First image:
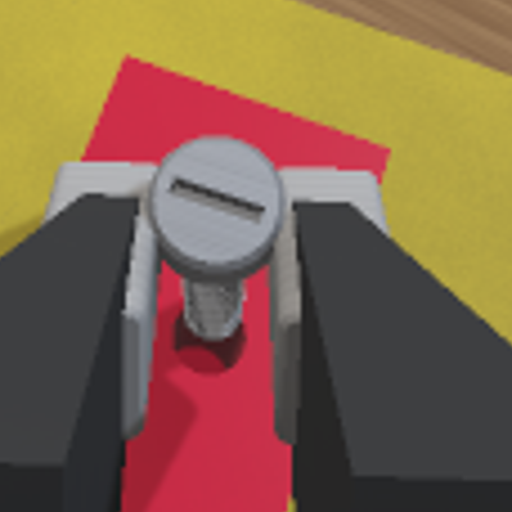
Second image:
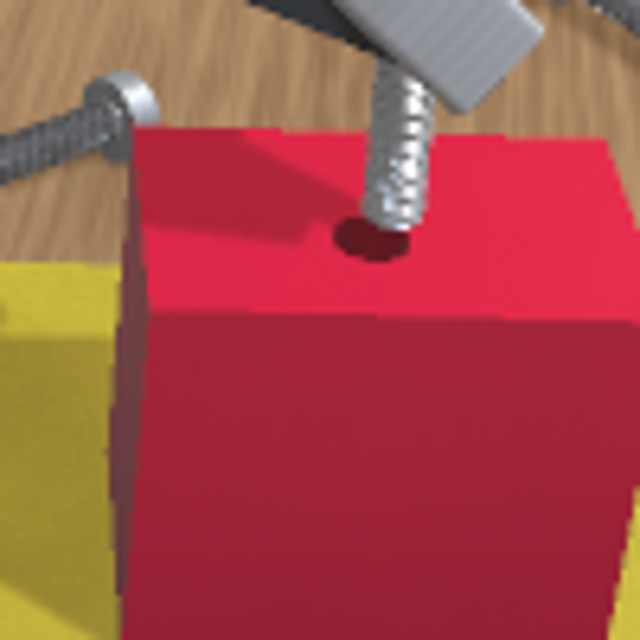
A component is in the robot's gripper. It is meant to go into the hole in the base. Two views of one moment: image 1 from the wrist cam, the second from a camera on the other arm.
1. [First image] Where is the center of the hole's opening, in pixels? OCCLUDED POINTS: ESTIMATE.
(209, 336)
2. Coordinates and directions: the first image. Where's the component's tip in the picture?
(213, 311)
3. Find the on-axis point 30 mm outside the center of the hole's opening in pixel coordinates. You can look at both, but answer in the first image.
(239, 246)
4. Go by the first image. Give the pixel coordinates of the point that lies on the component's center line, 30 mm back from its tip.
(216, 213)
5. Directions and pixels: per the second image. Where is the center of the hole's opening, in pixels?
(371, 238)
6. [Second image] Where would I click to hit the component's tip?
(392, 214)
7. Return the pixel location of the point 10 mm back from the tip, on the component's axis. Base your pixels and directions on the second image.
(401, 120)
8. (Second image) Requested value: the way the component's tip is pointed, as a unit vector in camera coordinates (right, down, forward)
[-0.02, 0.89, 0.46]
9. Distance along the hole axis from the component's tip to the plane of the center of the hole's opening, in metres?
0.002 m
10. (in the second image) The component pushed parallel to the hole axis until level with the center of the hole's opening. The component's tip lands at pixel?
(389, 236)
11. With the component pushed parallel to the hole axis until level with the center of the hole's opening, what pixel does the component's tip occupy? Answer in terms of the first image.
(211, 318)
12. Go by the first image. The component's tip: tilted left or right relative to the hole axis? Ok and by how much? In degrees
right, 4°
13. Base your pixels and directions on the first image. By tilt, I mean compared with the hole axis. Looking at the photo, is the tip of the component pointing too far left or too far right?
It's pointing too far right.
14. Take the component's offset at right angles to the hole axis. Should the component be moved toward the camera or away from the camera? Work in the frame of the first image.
toward the camera
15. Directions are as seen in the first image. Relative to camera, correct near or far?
Near
